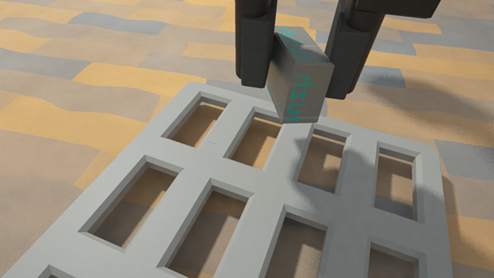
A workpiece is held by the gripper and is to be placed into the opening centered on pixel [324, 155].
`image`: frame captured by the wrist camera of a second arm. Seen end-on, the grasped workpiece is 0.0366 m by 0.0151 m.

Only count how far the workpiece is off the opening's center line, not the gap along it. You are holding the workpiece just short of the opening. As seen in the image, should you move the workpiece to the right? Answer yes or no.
Yes
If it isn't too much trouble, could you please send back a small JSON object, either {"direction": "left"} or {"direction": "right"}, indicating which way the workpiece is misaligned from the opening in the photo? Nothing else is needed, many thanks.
{"direction": "left"}
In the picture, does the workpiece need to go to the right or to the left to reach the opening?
It needs to go to the right.
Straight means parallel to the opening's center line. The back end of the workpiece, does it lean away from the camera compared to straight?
Yes
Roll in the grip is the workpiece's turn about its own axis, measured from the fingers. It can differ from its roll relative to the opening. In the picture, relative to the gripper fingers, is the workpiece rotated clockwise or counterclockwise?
It's rotated counterclockwise.
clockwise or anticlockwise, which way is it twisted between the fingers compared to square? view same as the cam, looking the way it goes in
anticlockwise
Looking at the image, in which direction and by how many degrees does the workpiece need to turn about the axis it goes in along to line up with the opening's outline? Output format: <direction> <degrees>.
clockwise 30
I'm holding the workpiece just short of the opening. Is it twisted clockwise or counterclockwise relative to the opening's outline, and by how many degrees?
Counterclockwise, 30 degrees.
